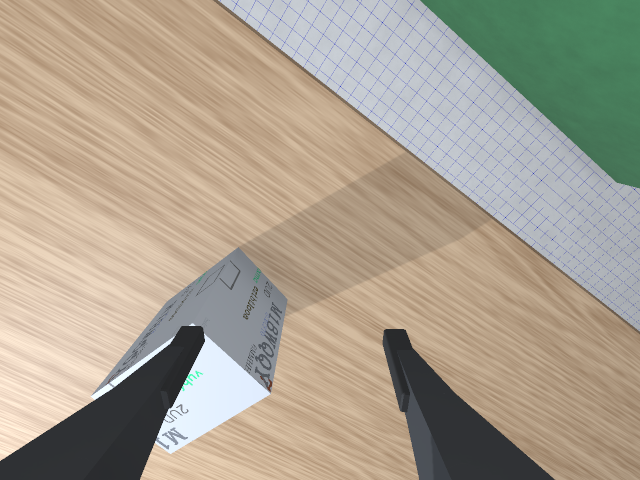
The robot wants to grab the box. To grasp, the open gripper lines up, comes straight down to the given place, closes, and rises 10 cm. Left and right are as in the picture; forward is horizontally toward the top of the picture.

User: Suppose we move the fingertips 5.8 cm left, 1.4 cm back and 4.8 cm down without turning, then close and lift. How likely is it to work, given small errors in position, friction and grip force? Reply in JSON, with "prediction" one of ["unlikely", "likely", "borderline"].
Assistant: {"prediction": "unlikely"}

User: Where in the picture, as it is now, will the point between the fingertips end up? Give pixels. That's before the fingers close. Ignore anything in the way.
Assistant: (200, 301)

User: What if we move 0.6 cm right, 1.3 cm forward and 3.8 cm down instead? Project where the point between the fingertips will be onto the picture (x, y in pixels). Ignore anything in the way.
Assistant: (309, 265)

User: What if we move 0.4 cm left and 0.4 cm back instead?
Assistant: (284, 343)

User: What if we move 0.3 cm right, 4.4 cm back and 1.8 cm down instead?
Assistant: (304, 381)
